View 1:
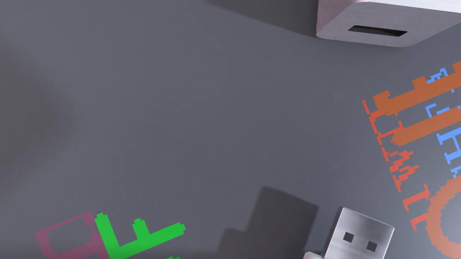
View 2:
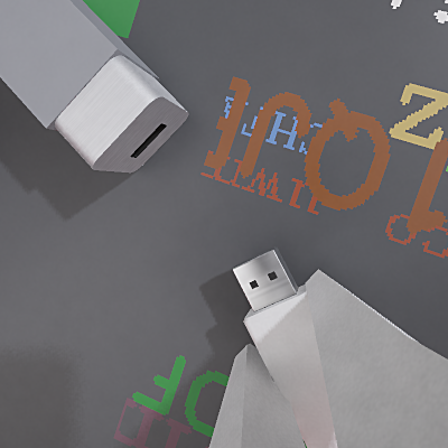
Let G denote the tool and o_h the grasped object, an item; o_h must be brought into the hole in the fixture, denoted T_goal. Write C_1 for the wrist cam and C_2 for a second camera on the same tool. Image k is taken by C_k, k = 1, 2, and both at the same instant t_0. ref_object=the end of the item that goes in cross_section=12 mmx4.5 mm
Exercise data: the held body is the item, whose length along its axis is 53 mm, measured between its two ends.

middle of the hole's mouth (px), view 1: (377, 31)
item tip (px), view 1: (366, 216)
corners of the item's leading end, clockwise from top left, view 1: (338, 205), (343, 206), (395, 227), (389, 225)
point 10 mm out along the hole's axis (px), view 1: (374, 74)
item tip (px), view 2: (254, 257)
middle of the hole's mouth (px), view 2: (148, 141)
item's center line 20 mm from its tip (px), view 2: (291, 330)
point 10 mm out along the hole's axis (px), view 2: (173, 167)
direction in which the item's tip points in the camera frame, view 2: [-0.45, -0.89, 0.10]
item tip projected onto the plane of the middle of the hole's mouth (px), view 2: (144, 141)
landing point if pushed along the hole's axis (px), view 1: (379, 28)
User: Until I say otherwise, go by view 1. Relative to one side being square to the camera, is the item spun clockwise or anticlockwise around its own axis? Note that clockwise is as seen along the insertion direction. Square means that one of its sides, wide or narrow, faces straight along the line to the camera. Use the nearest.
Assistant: clockwise
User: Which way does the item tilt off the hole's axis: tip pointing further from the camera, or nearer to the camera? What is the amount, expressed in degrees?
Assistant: further, 5°
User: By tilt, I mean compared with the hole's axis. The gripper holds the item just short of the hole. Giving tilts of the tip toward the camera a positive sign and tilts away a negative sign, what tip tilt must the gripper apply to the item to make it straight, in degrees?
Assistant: +5°
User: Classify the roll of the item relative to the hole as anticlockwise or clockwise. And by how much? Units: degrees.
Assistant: anticlockwise, 7°
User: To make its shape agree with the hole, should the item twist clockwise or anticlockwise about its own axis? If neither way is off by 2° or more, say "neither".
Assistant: clockwise
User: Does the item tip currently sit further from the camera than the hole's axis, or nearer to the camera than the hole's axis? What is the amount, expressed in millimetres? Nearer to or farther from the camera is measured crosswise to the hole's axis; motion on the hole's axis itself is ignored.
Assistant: nearer, 2 mm
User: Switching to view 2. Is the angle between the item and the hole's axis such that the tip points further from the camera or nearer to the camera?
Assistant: nearer
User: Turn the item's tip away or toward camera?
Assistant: away
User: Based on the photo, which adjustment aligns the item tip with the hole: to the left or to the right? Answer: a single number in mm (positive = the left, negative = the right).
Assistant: -1
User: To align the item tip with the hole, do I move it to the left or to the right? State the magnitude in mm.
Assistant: right, 1 mm
